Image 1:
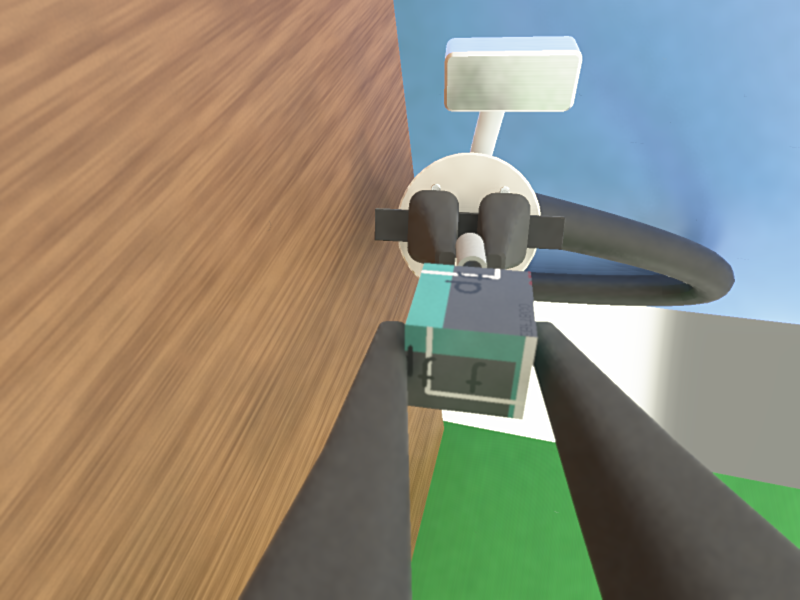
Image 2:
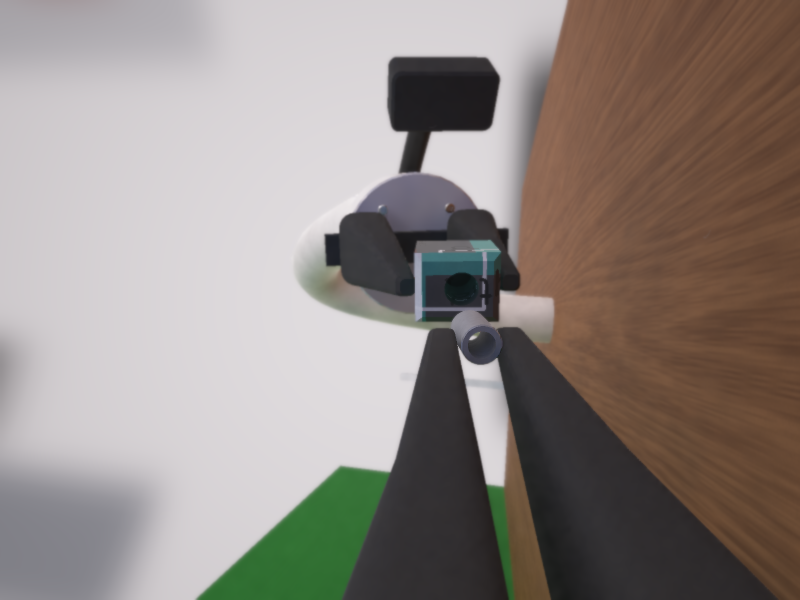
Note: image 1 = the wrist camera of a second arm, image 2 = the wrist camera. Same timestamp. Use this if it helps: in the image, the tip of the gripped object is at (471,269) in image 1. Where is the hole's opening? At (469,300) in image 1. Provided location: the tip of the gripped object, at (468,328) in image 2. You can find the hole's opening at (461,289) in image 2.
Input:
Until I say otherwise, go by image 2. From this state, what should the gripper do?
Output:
Swing the gripped object's back end 6 degrees left and 4 degrees down in the image, pivoting on its tip. Move the gripped object 4 mm up in the image. Then guide it straight in.
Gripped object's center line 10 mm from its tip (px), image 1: (470,253)
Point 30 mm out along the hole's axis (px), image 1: (474,252)
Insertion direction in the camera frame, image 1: [-0.18, 0.50, -0.85]
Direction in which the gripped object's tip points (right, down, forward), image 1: [-0.07, 0.56, -0.83]
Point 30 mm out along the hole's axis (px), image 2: (468,316)
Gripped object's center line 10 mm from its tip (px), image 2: (476,338)
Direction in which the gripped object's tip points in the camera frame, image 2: [-0.05, -0.18, 0.98]
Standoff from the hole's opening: 26 mm
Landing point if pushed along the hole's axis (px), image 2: (462,302)
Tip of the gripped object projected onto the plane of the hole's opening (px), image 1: (466,313)
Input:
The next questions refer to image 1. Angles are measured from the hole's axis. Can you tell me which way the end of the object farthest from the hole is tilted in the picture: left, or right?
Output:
Left
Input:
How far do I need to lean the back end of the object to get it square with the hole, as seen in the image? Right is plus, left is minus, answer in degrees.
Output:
6°
